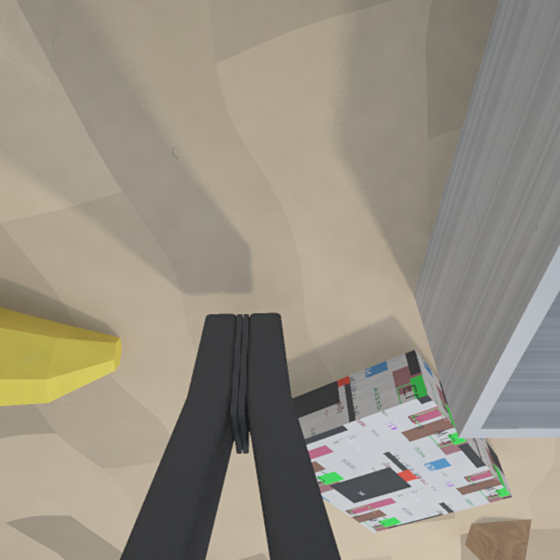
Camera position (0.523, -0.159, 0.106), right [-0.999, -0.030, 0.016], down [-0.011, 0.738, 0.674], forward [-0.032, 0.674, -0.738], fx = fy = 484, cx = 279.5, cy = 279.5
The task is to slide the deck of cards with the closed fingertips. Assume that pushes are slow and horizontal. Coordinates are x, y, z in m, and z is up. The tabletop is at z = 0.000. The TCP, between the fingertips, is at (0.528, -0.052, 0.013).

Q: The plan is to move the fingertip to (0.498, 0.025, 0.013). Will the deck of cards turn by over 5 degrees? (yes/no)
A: yes

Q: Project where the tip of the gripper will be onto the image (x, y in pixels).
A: (324, 464)

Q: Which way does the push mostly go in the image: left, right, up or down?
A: down

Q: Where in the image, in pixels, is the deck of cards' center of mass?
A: (391, 455)

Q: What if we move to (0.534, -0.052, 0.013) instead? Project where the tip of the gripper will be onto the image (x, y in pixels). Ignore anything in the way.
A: (225, 335)

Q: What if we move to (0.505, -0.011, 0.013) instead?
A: (314, 414)

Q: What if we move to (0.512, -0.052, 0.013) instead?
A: (303, 336)
